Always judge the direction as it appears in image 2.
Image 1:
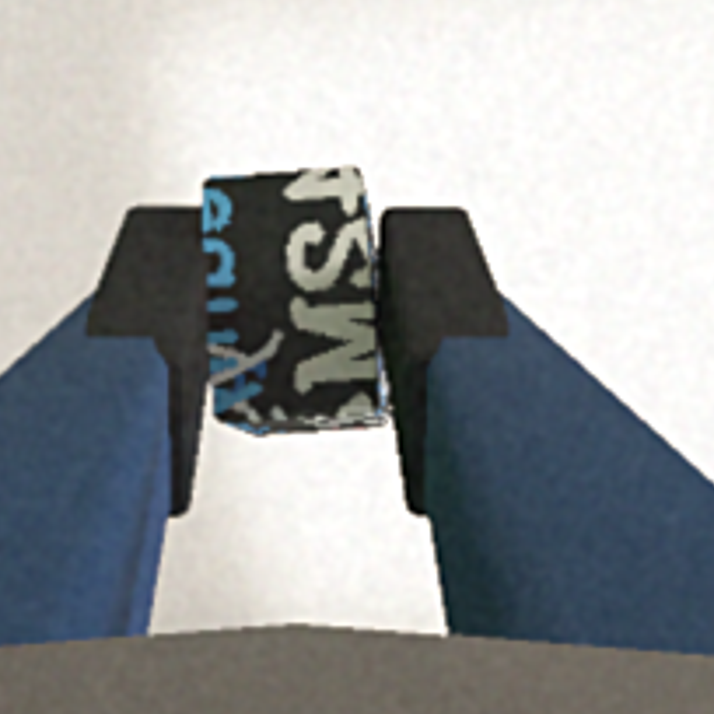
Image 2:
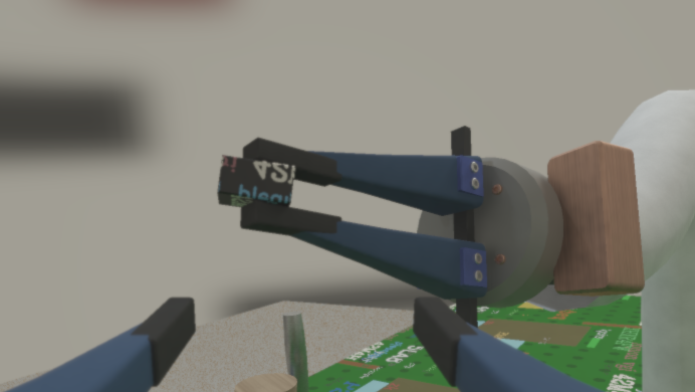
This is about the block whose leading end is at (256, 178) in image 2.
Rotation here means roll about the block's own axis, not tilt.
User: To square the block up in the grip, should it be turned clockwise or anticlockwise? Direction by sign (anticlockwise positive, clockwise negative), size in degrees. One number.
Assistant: 5.2

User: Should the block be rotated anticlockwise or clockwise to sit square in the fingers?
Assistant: Anticlockwise
